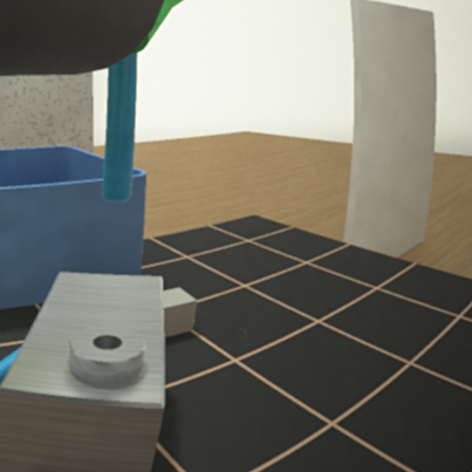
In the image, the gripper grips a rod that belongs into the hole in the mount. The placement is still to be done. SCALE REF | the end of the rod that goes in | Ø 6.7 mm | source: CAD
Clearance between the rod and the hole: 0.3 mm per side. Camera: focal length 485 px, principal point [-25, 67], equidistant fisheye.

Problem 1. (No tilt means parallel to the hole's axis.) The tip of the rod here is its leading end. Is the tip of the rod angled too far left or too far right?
Too far left
